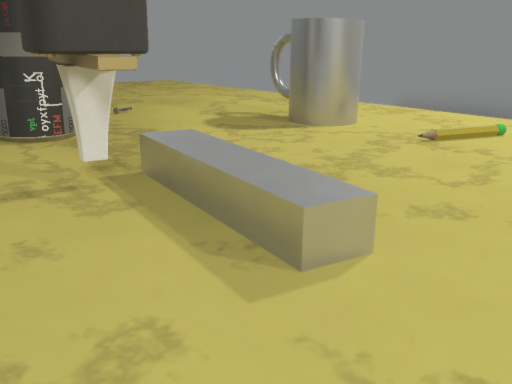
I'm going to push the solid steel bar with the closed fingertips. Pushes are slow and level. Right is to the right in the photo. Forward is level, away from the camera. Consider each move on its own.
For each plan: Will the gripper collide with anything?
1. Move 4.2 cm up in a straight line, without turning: No.
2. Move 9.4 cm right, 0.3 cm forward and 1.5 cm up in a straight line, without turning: Yes.
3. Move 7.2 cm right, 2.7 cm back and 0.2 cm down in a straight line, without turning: Yes.
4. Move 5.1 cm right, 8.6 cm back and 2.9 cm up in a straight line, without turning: No.
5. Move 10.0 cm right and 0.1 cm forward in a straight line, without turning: Yes.
